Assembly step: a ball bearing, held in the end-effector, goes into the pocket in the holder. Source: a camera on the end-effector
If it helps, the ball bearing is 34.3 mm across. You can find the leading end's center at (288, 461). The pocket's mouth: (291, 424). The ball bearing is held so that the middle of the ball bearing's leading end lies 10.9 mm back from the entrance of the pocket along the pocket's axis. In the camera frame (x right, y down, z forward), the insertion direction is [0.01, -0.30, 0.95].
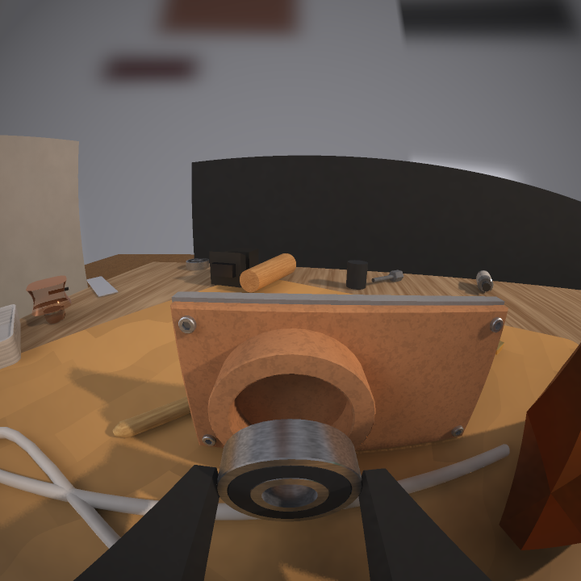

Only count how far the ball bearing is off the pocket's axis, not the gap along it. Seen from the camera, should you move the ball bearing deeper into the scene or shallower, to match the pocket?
Shallower
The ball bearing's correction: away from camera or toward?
Toward the camera.
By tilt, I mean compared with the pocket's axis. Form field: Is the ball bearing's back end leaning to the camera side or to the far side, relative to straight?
The back end leans 3° to the far side.
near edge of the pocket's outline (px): (292, 375)
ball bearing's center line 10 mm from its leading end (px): (289, 494)
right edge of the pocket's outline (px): (352, 423)
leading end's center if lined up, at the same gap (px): (290, 454)
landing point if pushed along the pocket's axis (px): (289, 432)
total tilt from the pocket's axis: 4 degrees
